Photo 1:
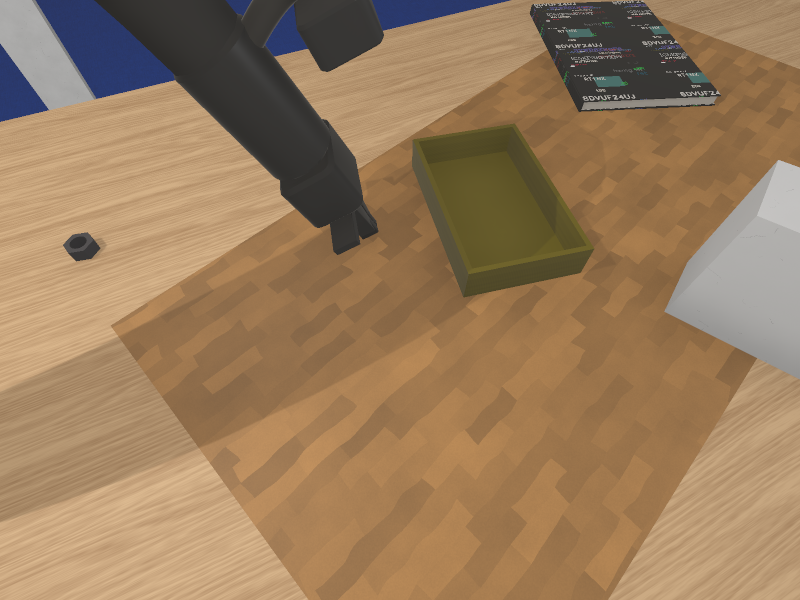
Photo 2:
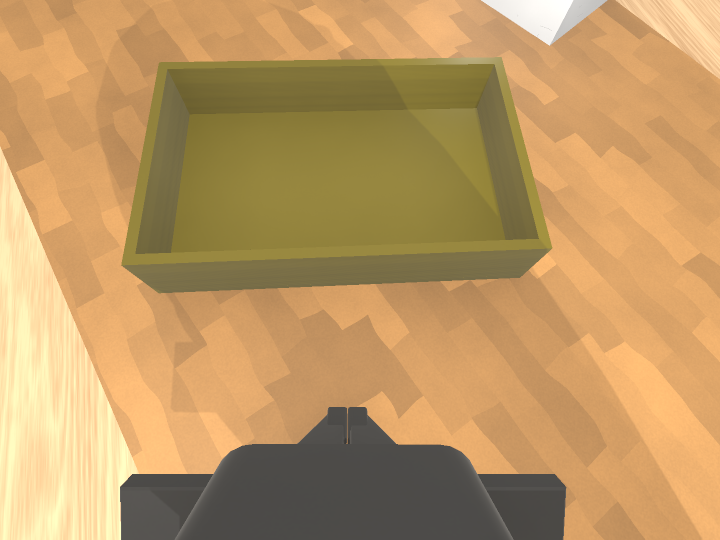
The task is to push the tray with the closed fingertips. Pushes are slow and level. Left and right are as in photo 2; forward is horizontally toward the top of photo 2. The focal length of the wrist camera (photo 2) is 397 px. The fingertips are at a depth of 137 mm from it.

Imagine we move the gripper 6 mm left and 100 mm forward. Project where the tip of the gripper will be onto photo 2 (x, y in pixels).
(336, 182)

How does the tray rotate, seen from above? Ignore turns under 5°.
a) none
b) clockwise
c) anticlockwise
a

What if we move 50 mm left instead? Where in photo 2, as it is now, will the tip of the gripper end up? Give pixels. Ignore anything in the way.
(201, 426)
